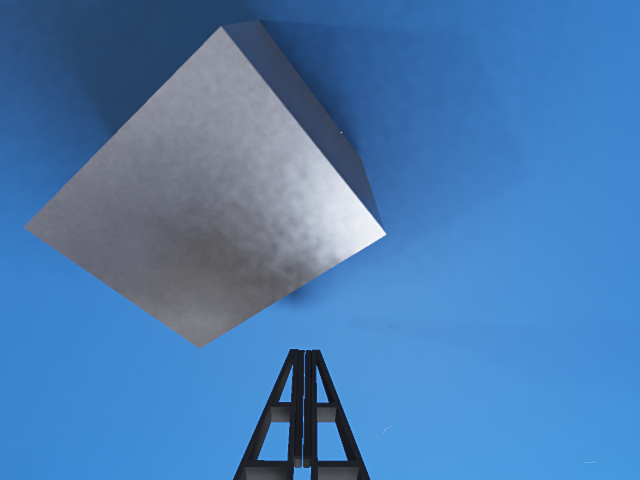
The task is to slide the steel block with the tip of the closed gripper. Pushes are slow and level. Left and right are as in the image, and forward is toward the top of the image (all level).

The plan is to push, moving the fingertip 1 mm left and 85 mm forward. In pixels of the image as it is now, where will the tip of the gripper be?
(291, 123)

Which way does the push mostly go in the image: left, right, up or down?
up

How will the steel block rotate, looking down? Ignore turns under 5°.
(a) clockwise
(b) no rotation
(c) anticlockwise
c
